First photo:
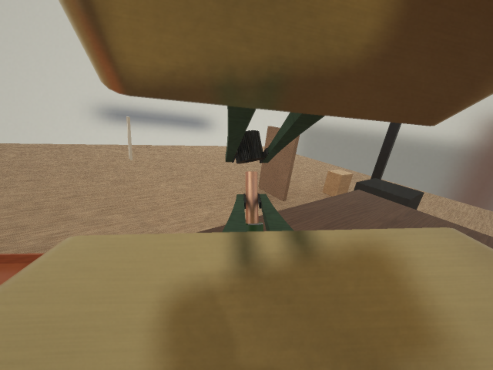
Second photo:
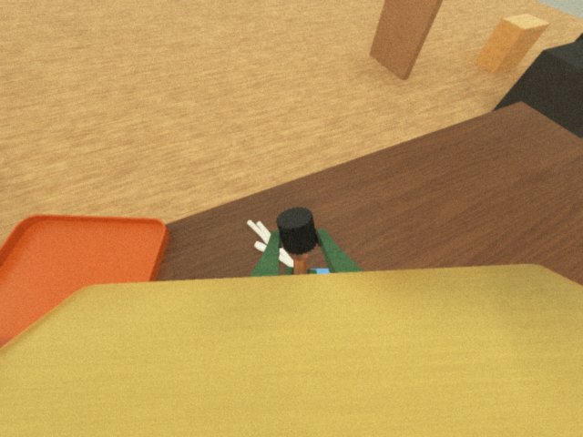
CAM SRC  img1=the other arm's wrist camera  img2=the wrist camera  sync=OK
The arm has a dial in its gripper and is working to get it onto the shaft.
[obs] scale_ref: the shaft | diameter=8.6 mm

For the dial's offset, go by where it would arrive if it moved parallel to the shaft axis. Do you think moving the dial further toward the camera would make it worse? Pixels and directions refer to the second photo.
No
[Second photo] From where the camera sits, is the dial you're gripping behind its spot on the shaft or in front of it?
Behind
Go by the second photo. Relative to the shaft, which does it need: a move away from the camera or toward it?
toward
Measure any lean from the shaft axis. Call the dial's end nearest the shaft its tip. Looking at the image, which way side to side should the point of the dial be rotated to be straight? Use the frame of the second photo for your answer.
Left
